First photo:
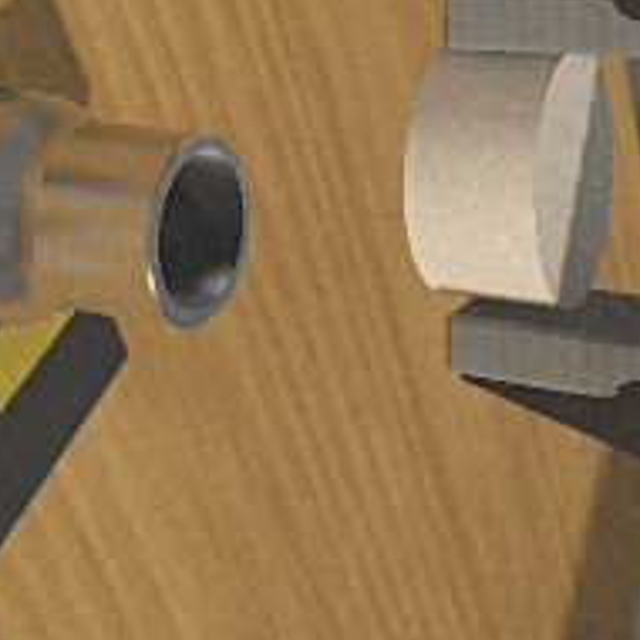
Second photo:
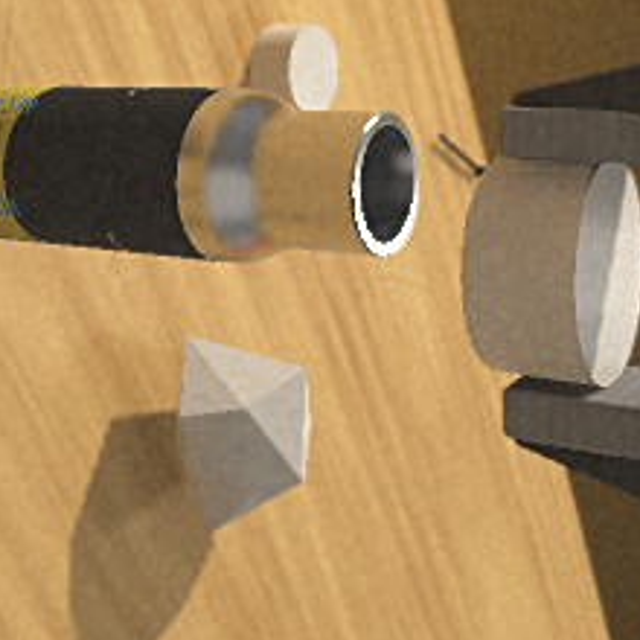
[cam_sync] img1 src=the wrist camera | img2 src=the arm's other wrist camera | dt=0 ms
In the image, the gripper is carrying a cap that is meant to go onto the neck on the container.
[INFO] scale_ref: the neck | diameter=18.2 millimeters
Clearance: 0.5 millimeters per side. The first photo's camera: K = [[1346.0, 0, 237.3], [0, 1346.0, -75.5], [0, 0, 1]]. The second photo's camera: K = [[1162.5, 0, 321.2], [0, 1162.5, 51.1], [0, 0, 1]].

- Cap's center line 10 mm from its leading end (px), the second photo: (594, 268)

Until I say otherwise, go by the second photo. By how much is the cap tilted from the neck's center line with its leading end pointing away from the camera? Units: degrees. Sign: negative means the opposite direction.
0
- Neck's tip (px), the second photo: (388, 184)
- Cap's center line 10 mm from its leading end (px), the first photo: (556, 174)
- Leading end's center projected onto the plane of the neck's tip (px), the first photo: (264, 148)
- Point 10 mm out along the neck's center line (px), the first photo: (297, 241)
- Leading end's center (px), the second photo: (503, 260)

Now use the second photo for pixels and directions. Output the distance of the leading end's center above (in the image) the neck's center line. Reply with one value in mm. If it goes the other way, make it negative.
-7.7

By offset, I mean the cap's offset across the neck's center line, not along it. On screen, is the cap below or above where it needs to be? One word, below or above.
below
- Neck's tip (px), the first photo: (203, 229)
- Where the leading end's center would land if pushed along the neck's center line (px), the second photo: (341, 245)
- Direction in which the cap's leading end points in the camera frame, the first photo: [-0.86, 0.01, 0.52]
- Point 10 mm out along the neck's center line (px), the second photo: (461, 188)
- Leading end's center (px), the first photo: (451, 165)
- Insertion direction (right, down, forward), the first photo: [-0.86, 0.01, 0.52]

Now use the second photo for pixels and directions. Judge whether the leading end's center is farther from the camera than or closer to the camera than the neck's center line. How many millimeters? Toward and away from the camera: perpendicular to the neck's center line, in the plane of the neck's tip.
10.6 mm closer

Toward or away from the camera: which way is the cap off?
Toward the camera

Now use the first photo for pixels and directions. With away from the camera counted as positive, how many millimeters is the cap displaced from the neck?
10.1 mm
